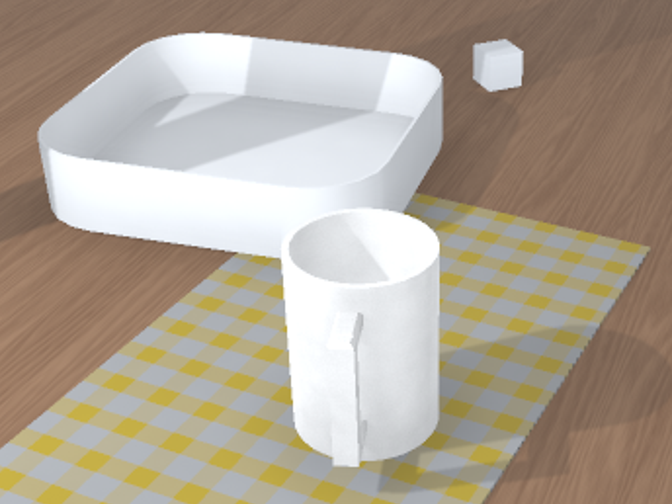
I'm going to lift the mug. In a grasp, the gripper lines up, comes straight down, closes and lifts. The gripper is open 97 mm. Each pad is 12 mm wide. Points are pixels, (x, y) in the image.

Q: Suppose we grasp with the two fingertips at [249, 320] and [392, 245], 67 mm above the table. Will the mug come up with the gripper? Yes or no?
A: No
